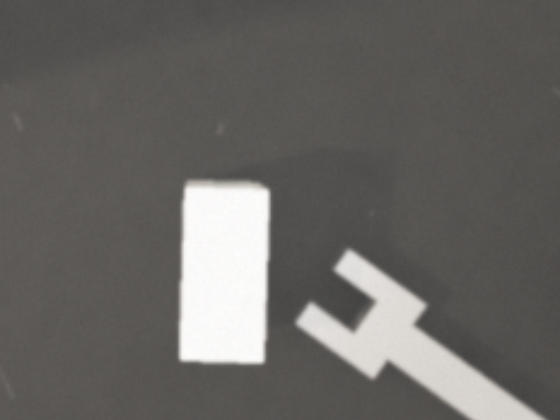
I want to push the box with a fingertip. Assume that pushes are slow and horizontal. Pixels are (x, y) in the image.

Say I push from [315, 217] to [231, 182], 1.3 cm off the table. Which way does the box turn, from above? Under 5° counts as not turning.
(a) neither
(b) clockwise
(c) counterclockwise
c
